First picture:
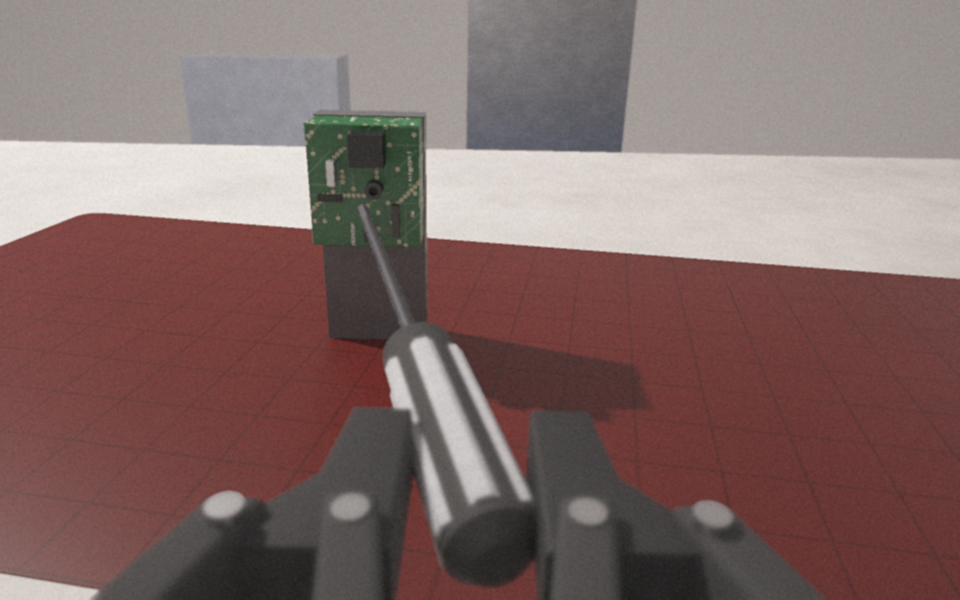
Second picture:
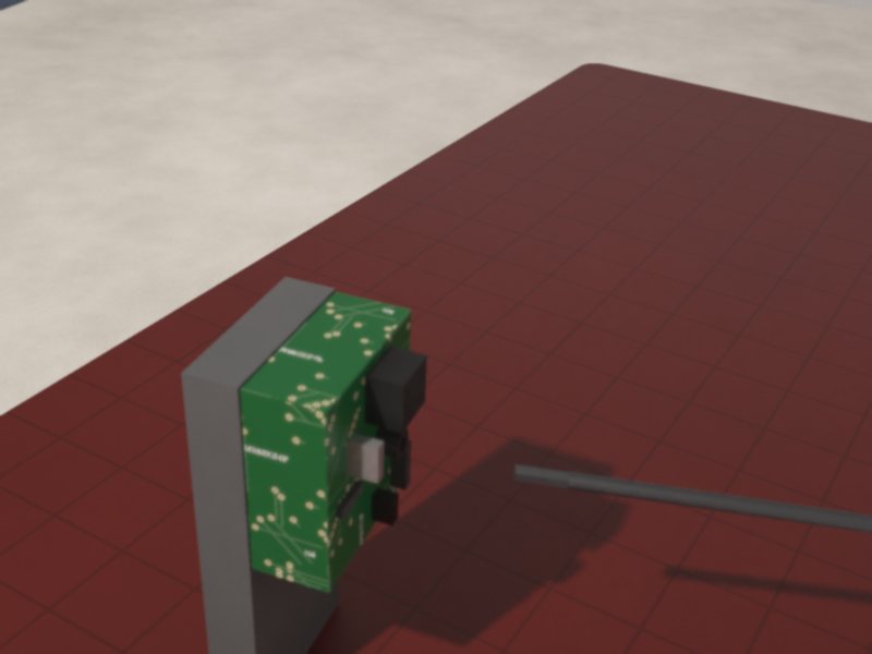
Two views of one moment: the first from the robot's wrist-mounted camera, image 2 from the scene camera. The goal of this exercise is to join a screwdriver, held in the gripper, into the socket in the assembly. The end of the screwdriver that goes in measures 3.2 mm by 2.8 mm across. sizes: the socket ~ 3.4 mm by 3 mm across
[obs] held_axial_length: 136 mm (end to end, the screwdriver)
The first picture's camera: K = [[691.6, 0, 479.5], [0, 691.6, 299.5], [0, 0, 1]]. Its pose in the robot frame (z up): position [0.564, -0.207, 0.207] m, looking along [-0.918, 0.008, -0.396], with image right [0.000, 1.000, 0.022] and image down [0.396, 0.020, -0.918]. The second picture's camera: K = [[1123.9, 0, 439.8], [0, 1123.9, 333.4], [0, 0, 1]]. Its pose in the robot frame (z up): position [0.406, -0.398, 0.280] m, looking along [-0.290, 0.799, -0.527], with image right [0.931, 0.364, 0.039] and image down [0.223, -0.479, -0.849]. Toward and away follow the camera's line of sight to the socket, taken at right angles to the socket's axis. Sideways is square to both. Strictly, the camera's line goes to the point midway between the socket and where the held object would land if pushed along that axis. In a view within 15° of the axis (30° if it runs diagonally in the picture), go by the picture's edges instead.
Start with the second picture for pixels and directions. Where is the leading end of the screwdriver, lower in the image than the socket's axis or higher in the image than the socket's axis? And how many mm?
higher, 0.4 mm
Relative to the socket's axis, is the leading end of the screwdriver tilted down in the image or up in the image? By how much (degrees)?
down, 7 deg
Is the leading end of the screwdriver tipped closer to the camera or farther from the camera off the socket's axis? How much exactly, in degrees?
closer, 15 deg
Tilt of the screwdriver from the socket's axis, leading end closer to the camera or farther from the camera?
closer
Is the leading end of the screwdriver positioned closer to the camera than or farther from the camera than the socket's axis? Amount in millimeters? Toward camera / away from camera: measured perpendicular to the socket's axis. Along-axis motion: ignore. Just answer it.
closer, 0.2 mm
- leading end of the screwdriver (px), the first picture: (362, 208)
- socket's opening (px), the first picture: (373, 191)
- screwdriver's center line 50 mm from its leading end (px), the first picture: (390, 281)
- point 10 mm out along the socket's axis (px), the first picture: (368, 199)
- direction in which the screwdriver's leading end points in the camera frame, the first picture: [-0.28, -0.45, 0.85]
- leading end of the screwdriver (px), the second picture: (514, 472)
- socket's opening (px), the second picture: (402, 444)
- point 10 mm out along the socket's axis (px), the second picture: (452, 457)
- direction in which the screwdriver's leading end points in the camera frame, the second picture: [-0.99, -0.14, 0.02]
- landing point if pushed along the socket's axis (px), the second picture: (403, 441)
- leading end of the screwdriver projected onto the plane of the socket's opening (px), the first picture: (373, 190)
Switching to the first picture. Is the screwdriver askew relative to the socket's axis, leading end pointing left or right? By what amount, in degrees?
left, 16 deg
